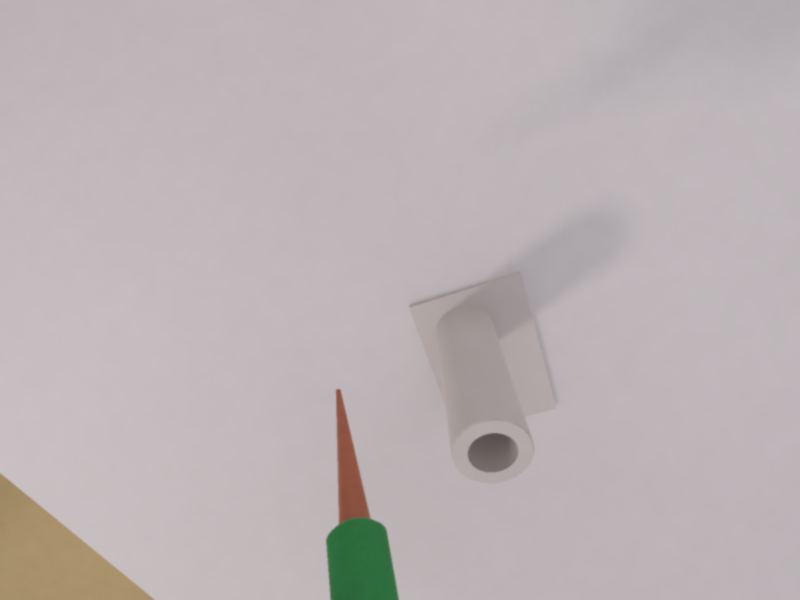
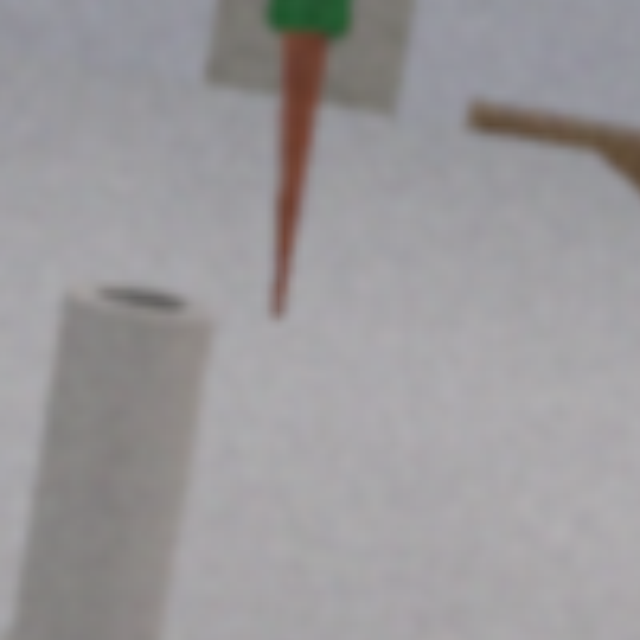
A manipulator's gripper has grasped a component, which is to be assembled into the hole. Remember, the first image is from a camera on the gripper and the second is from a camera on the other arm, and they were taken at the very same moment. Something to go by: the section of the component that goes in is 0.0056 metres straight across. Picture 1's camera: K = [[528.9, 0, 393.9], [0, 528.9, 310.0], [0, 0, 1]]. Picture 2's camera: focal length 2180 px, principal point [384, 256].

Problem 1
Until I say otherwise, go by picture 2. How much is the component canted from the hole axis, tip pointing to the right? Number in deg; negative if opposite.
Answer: 3
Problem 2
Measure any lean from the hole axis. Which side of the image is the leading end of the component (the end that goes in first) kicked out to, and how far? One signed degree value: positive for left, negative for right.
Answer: -3°
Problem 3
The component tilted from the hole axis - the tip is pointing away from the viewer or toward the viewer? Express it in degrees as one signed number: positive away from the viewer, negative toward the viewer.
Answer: -14
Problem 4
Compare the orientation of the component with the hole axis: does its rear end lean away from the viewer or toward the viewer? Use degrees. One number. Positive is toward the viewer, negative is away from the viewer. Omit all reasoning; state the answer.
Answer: -14
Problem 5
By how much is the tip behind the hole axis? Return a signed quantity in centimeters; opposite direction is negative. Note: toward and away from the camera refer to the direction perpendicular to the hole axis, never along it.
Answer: -3.91
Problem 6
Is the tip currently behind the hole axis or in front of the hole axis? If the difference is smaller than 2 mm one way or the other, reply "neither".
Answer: In front
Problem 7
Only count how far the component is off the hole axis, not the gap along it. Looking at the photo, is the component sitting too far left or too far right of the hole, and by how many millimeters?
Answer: Too far right, 16.6 mm
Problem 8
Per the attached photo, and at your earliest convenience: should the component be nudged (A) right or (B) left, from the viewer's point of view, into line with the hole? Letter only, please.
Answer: B
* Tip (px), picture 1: [338, 390]
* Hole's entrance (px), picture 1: [492, 453]
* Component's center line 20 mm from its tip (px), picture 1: [348, 467]
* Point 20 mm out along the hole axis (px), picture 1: [508, 518]
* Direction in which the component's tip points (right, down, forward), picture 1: [-0.17, -0.57, 0.80]
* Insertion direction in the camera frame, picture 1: [0.01, -0.44, 0.90]
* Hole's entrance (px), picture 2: [141, 298]
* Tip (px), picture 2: [277, 318]
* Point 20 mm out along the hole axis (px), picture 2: [165, 148]
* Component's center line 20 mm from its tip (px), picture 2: [295, 144]
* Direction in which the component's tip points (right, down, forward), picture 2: [-0.10, 0.99, -0.09]
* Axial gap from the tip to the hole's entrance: 0.77 cm
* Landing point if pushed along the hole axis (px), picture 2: [265, 383]
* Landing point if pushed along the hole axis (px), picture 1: [341, 371]
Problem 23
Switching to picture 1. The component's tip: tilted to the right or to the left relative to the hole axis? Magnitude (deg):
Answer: 10 degrees left
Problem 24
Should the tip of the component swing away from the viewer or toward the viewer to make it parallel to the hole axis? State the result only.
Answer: Away
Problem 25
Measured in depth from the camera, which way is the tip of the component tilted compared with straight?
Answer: Toward the camera
